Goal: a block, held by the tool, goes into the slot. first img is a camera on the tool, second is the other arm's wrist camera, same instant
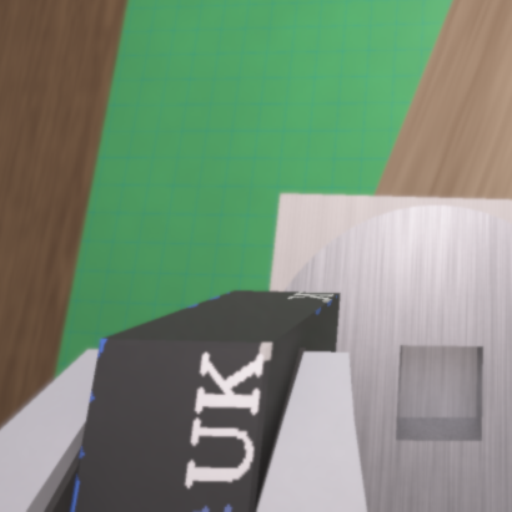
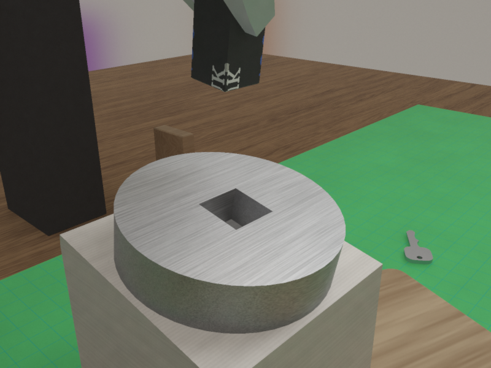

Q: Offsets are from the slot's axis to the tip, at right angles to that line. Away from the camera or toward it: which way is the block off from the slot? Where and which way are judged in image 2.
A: away
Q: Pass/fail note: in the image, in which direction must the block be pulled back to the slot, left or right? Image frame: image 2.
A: Right
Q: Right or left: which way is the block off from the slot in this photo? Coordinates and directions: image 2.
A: It's off to the left.
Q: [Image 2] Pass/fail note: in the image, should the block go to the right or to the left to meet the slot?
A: To the right
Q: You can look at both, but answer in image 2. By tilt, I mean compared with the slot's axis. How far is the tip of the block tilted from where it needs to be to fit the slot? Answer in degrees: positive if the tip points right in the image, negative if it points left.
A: +2°
